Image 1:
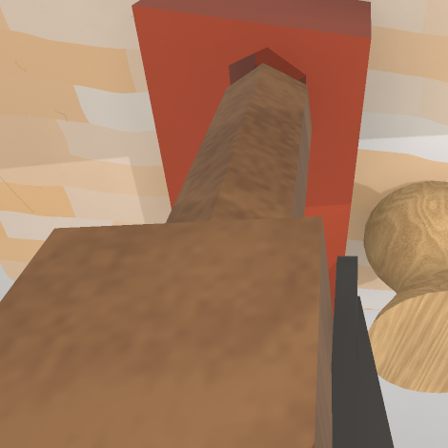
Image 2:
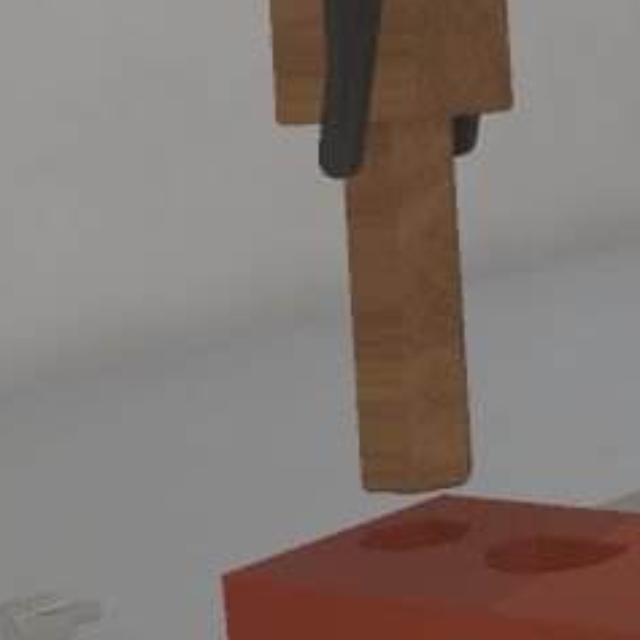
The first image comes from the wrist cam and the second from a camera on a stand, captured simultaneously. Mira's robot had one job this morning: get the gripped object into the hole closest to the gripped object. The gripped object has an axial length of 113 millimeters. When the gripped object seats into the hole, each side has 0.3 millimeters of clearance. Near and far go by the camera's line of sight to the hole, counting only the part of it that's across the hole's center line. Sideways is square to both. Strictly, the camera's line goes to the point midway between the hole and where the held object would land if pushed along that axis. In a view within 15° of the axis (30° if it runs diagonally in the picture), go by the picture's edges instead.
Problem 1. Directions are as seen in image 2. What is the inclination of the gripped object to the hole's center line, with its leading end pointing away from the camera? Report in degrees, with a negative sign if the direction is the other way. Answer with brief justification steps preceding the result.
If it were straight, the gripped object would be seen about 77° from end-on
It's seen about 80° from end-on
Its rear end leans 80 - 77 = 3° away from the camera, so its leading end points toward the camera
So: -3
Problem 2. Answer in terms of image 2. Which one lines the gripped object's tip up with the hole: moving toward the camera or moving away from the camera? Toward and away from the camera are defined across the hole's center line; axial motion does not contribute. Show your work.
Image 2: leading end at [418, 483], hole at [414, 535]
Image 1: leading end at [271, 107], hole at [268, 92]
Let g be the gap along the axis, d the offset away from image 2's camera, and s the offset to the right in image 2
s ≈ 1.8 mm
In image 2 it looks 10.5 mm out along the axis: 0.97 g + 0.24 d = 10.5
In image 1 it looks 3.4 mm out along the axis: 0.41 g - 0.84 d + 0.35 s = 3.4
Solving: g = 10.4 mm, d = 1.8 mm
So: Toward
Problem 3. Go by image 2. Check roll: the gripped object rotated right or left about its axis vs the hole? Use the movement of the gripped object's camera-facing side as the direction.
Right
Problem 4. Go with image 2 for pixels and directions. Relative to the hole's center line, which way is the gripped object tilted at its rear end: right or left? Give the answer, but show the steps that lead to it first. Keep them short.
Leading end at [418, 483]
50 mm back along its center line: [404, 249]
If it were straight, that would be at [395, 251]
The difference has a component of 9.1 px right
At about 4.7 px/mm, that's 9.1 / 4.7 = 1.9 mm
Its rear end leans asin(1.9 / 50) = 2° that way, so its leading end points left
So: Right
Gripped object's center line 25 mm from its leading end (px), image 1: [260, 148]
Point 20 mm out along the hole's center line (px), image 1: [256, 120]
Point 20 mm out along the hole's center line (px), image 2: [405, 442]
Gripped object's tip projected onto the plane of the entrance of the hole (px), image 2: [422, 532]
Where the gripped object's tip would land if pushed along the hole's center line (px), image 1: [276, 93]
